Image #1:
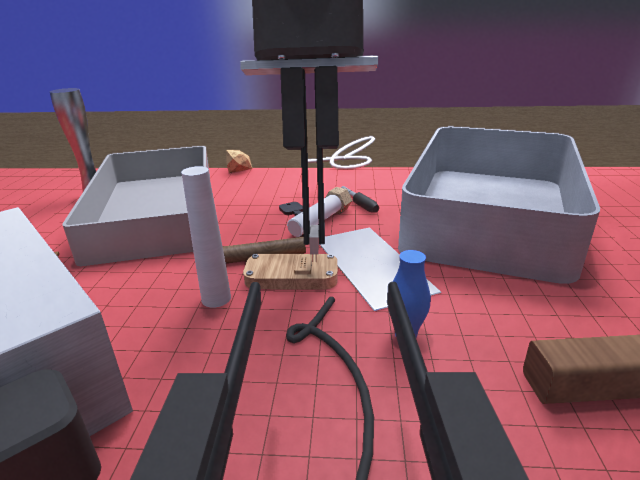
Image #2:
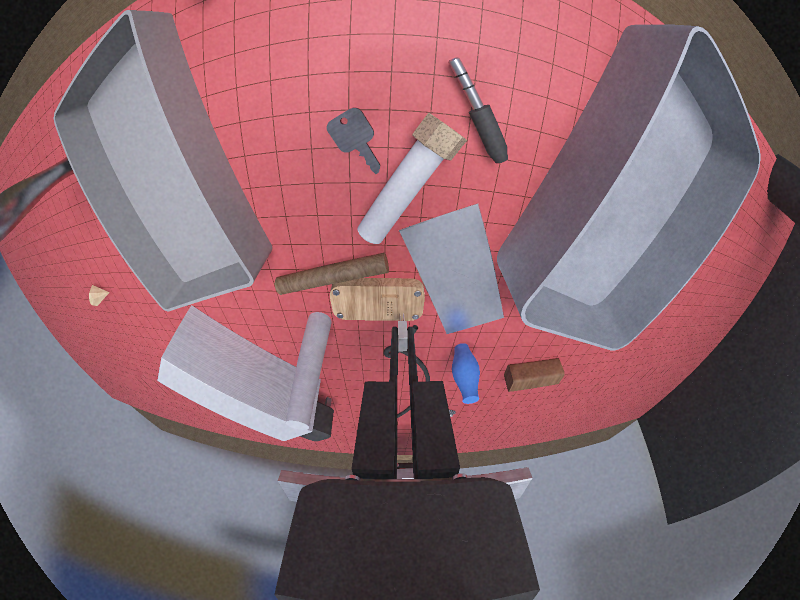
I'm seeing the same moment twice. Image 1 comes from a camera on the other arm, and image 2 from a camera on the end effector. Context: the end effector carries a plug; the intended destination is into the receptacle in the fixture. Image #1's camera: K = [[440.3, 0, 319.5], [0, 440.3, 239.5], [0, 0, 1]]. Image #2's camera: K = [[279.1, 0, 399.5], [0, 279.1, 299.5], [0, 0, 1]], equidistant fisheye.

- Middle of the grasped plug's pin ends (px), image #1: [314, 256]
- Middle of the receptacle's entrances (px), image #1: [303, 262]
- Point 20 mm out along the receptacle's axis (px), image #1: [302, 238]
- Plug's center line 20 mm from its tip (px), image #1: [314, 233]
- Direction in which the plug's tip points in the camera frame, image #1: [0.01, 0.84, 0.54]
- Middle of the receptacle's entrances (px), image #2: [389, 308]
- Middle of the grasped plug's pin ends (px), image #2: [401, 319]
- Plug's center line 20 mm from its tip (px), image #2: [402, 342]
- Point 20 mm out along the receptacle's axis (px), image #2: [389, 329]
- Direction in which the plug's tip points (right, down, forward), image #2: [-0.03, -0.73, 0.68]
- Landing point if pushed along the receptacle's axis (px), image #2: [401, 312]
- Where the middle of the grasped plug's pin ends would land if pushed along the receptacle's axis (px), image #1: [315, 265]
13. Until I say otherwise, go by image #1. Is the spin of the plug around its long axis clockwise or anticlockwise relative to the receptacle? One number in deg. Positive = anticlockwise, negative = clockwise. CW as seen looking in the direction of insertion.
2
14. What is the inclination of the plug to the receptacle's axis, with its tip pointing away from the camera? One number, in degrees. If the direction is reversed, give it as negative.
4
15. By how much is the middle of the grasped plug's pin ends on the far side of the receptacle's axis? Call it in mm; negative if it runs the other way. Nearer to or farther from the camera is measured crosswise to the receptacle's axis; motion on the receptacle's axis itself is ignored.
-5
